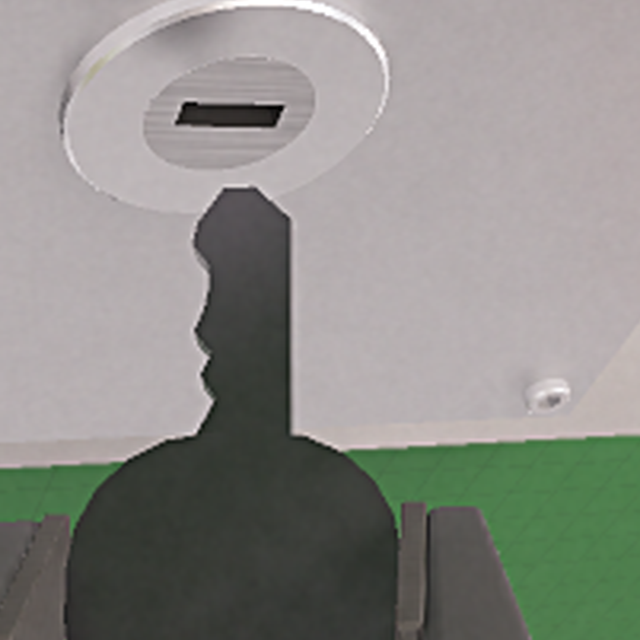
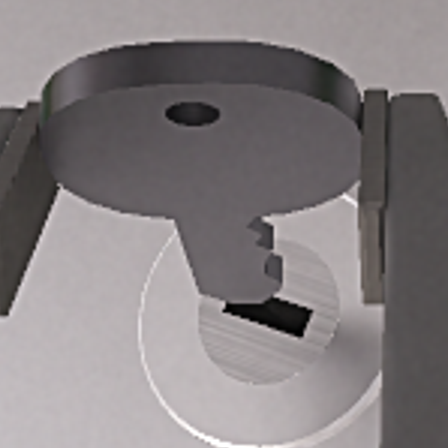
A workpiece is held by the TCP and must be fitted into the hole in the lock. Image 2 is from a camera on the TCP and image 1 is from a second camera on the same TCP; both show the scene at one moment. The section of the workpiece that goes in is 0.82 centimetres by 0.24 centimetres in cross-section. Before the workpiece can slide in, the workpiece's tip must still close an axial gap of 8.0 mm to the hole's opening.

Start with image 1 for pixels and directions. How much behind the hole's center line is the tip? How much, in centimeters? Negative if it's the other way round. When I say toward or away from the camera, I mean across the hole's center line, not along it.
-0.04
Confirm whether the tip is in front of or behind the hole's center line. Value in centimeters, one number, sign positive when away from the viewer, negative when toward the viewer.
-0.04
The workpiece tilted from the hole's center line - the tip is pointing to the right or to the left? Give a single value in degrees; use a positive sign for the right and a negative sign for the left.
+14
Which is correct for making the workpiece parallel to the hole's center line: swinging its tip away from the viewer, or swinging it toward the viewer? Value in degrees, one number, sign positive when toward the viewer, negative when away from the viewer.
-4
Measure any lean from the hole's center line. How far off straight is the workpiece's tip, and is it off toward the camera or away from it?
4°, toward the camera
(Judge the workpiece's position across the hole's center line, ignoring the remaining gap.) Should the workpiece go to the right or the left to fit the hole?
It should go to the right.
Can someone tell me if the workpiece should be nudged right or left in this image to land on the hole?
It should be nudged right.
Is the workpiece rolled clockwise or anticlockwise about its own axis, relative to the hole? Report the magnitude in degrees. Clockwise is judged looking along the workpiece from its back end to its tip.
24° anticlockwise
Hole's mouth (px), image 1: [229, 115]
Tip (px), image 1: [241, 195]
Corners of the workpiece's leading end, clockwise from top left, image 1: [223, 187], [255, 186], [258, 202], [227, 203]
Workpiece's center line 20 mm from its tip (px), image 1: [238, 429]
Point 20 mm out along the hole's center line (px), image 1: [289, 321]
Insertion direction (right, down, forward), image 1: [-0.28, -0.86, 0.43]
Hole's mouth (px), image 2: [267, 310]
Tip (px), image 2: [247, 291]
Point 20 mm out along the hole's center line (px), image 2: [190, 251]
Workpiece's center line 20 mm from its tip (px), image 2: [223, 203]
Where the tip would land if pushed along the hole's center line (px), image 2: [276, 313]
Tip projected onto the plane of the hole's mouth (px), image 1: [218, 115]
